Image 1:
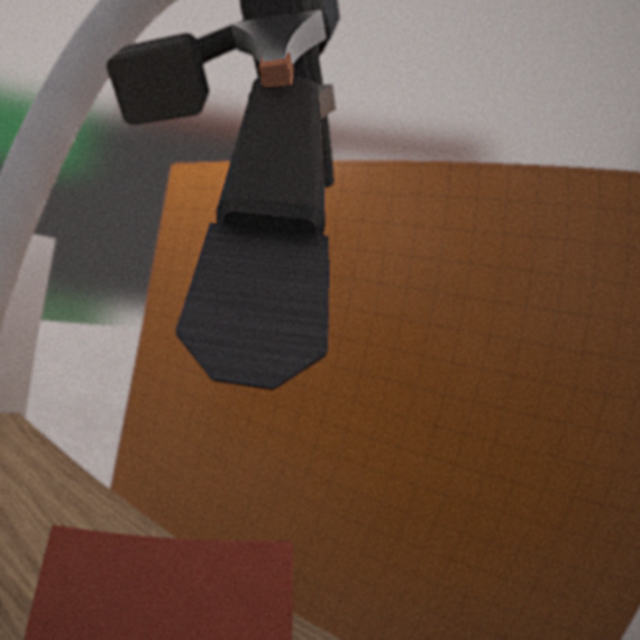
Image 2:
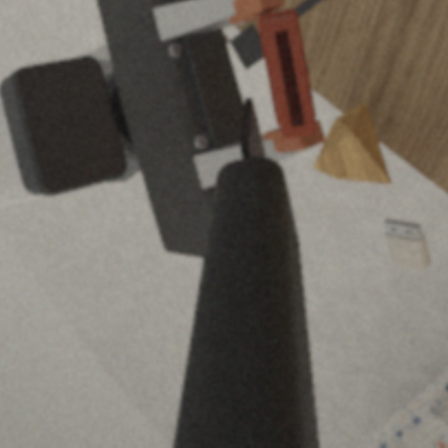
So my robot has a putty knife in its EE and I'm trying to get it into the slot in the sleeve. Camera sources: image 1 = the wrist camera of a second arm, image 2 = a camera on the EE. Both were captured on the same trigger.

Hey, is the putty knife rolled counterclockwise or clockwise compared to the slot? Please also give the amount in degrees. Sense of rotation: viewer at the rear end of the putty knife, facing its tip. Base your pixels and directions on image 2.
1° counterclockwise

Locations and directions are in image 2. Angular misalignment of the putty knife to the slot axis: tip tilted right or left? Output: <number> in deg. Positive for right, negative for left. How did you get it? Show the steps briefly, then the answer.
Tip at (259, 134)
50 mm back along its center line: (258, 244)
If it were straight, that would be at (256, 199)
The difference has a component of 1.7 px right
At about 6.2 px/mm, that's 1.7 / 6.2 = 0.3 mm
Its rear end leans asin(0.3 / 50) = 0° that way
Answer: 0

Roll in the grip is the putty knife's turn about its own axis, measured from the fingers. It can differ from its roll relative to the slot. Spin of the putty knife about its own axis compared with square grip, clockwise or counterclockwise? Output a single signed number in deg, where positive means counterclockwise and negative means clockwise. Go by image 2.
12

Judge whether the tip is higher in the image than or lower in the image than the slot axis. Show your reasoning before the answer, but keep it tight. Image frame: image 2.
Tip at (259, 134), slot at (289, 79)
Gap along the axis ≈ 22.3 mm
Pushed straight in, it lands at (260, 117)
Its miss has a component of 38.4 px toward the bottom of the picture
Scale that way ≈ 3.64 px/mm
Offset = 38.4 / 3.64 = 10.5 mm
Answer: Lower

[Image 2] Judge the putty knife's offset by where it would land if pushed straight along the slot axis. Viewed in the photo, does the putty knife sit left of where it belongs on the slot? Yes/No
Yes

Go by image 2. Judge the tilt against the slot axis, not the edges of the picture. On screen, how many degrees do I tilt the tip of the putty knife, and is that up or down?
9°, down

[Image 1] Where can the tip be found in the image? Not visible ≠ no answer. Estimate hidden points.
(242, 384)

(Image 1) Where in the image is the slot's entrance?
(171, 546)

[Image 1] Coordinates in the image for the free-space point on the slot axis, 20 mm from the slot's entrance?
(183, 429)

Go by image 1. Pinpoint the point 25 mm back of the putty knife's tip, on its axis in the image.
(262, 272)

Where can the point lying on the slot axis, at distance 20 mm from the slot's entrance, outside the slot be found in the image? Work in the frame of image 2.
(292, 89)

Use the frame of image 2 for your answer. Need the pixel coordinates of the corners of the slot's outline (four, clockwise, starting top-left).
(274, 31), (287, 29), (305, 125), (291, 127)

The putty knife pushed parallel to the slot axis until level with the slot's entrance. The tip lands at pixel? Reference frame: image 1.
(240, 528)

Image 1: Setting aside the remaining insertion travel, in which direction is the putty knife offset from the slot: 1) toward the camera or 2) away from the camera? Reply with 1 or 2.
1

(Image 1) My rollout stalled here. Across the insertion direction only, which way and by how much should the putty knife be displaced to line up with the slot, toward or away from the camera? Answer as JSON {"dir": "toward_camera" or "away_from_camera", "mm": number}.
{"dir": "away_from_camera", "mm": 9.8}
